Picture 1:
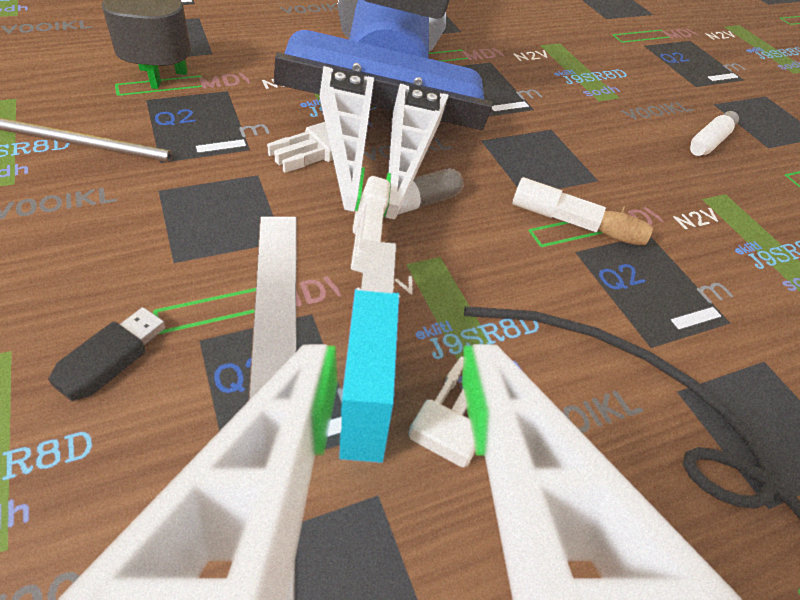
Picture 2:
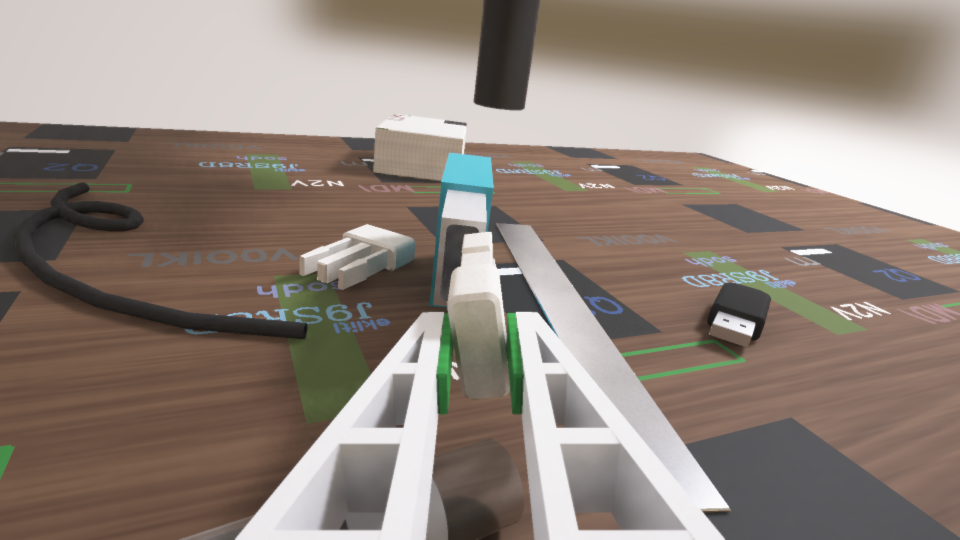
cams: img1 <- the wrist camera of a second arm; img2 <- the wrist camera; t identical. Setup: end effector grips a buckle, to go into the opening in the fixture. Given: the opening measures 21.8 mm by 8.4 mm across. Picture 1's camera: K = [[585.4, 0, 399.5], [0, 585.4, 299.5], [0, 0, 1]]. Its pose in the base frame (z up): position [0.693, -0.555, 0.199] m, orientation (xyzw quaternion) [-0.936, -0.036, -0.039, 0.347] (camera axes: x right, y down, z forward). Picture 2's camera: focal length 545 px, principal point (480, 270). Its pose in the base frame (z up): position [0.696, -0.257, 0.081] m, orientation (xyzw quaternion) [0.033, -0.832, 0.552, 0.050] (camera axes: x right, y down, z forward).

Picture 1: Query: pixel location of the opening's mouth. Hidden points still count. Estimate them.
(378, 264)
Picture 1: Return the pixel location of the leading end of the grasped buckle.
(365, 256)
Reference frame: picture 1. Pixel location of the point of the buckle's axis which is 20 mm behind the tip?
(369, 225)
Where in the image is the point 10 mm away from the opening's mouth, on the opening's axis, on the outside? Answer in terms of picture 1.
(380, 247)
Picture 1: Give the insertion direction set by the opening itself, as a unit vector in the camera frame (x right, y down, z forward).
[-0.04, 0.76, -0.65]
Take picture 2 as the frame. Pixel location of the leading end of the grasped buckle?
(482, 266)
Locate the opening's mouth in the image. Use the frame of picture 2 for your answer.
(459, 264)
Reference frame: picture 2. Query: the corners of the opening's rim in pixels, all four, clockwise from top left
(447, 223), (480, 227), (470, 303), (439, 300)
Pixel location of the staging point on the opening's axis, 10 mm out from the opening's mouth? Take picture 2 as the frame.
(457, 280)
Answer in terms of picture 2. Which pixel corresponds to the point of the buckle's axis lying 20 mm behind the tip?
(481, 303)
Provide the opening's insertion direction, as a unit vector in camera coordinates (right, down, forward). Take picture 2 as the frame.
[0.00, -0.39, 0.92]
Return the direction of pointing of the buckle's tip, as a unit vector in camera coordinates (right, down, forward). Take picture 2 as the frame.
[0.01, -0.43, 0.90]
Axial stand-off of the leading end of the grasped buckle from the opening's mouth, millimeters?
2.4 mm
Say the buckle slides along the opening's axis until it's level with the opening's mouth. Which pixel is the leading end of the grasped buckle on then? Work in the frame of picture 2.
(481, 262)
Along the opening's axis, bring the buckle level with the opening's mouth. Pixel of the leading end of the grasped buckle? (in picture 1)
(364, 260)
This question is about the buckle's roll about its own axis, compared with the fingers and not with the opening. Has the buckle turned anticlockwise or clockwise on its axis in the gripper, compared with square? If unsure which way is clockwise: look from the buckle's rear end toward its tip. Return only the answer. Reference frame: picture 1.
anticlockwise
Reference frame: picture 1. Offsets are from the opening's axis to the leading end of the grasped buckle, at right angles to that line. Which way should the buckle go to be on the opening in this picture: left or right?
right
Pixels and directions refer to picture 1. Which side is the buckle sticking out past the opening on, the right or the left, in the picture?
left
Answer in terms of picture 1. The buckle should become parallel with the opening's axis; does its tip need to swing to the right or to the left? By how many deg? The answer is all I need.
right, 0.5°
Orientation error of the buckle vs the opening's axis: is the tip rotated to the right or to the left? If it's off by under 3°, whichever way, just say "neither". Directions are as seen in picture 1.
neither
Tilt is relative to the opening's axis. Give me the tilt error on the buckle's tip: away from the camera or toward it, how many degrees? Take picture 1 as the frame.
Toward the camera, 2.4°
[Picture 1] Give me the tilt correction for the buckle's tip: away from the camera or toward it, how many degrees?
Away from the camera, 2.4°
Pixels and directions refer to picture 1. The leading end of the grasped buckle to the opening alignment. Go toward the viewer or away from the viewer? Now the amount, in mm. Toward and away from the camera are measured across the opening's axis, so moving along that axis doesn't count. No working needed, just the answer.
away, 1.3 mm
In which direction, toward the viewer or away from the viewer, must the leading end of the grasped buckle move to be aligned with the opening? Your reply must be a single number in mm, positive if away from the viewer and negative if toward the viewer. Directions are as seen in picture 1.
1.3
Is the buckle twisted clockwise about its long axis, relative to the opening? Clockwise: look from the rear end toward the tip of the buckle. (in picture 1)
no
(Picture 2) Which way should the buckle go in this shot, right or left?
It should go left.
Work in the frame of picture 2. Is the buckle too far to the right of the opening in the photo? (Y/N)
Y
